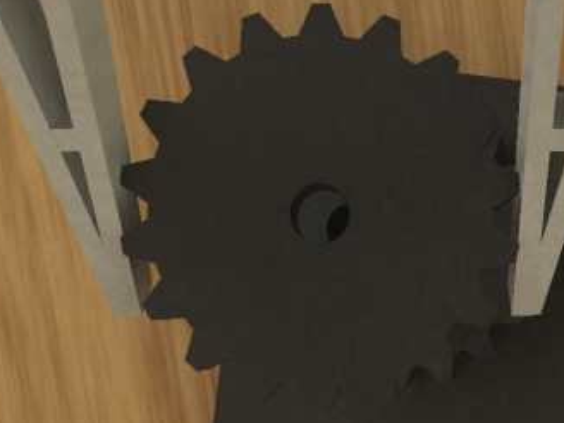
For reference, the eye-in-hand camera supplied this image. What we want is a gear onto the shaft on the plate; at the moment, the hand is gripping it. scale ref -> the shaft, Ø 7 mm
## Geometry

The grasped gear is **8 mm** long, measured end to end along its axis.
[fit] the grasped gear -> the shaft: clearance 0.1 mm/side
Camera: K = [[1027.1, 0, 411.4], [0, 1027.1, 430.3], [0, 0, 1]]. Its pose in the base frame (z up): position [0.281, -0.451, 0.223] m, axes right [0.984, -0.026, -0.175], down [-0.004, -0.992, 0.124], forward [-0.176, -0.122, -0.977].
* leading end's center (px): (325, 219)
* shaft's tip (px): (351, 229)
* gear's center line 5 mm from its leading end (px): (321, 215)
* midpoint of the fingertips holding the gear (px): (328, 299)
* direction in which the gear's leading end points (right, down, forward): [0.00, -0.11, 0.99]
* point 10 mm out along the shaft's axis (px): (333, 224)
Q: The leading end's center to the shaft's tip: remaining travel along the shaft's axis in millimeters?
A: Hard to tell from nearly end-on: about 0 to 15 mm. A side view would settle it.
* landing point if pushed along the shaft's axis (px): (340, 223)
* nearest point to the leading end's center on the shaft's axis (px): (337, 225)
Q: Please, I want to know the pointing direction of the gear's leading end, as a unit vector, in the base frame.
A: [-0.17, -0.01, -0.98]
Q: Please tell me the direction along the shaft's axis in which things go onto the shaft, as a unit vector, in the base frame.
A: [0.00, 0.00, -1.00]
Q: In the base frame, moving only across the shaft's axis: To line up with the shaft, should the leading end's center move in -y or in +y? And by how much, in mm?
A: -y, 0.8 mm
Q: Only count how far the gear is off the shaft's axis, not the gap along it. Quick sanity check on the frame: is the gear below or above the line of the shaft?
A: Above
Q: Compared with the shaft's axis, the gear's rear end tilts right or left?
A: right
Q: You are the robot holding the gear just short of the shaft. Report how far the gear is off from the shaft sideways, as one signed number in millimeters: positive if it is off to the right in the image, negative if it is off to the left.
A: -1.6 mm
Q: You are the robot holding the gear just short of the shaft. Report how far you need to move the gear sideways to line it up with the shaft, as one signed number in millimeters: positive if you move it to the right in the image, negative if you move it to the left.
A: +1.6 mm
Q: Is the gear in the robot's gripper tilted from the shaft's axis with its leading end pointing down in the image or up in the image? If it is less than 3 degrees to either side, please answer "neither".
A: neither
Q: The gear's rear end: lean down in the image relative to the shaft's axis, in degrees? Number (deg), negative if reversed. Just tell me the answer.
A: -1
